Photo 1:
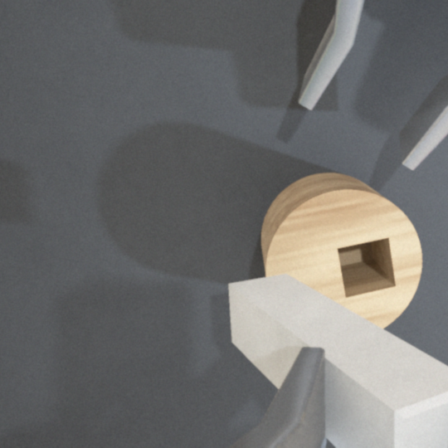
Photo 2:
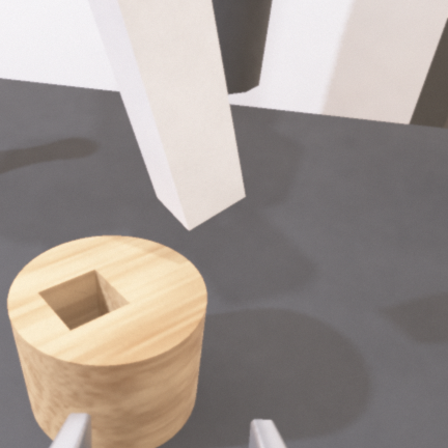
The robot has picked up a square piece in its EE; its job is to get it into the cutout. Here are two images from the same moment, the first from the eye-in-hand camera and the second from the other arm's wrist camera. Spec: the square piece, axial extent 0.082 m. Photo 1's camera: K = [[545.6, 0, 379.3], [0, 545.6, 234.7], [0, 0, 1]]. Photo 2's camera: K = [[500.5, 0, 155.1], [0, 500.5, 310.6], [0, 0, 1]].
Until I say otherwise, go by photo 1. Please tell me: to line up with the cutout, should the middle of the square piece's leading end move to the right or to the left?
right

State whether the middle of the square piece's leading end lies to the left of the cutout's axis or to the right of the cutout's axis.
left

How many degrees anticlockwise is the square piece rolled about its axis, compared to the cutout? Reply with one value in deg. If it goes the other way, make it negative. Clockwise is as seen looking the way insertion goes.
-9

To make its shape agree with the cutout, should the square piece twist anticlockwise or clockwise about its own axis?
anticlockwise

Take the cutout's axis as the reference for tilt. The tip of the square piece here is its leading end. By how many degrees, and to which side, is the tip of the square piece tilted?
19° to the left

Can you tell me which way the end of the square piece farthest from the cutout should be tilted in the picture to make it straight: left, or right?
Left
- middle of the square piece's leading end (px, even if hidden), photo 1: (258, 306)
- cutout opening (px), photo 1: (367, 267)
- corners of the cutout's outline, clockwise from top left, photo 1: (337, 248), (388, 237), (395, 286), (345, 297)
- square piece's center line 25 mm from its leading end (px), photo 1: (295, 334)
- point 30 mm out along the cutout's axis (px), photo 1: (390, 299)
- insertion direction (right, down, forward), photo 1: [-0.24, -0.24, 0.94]
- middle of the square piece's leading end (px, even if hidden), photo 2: (200, 200)
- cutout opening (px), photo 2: (83, 297)
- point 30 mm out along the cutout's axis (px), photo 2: (72, 197)
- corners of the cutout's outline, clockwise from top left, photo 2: (37, 292), (94, 269), (130, 303), (70, 330)
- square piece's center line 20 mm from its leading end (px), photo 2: (184, 138)
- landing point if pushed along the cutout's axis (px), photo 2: (195, 254)
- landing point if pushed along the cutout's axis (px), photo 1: (256, 285)
